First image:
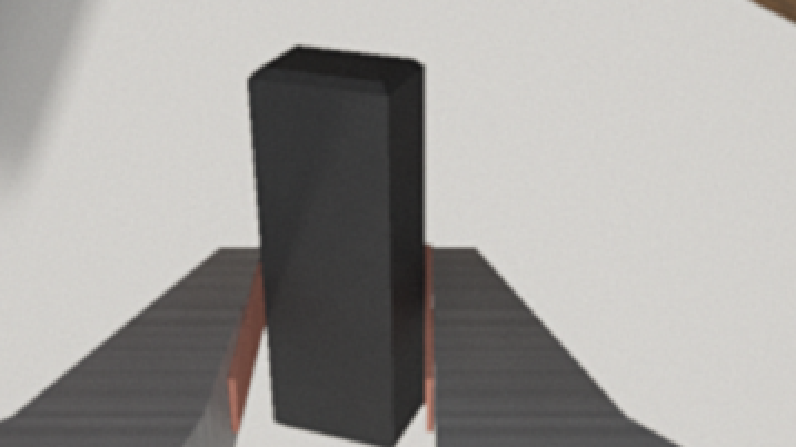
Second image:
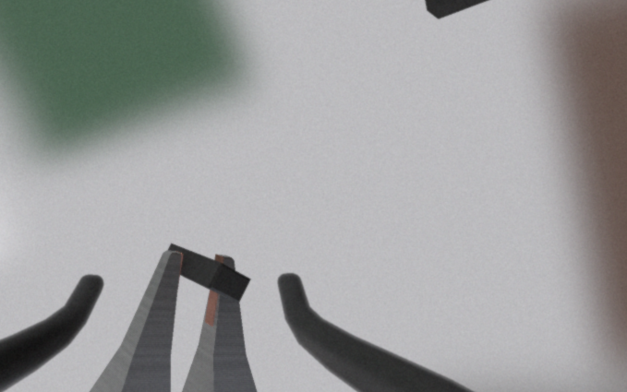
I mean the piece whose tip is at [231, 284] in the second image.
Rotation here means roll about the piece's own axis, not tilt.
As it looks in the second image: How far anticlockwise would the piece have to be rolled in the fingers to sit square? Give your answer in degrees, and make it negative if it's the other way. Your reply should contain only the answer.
+21
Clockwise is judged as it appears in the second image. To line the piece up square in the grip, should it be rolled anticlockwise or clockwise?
anticlockwise
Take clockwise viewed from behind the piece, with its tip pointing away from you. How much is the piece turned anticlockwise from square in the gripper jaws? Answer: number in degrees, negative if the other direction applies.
+21
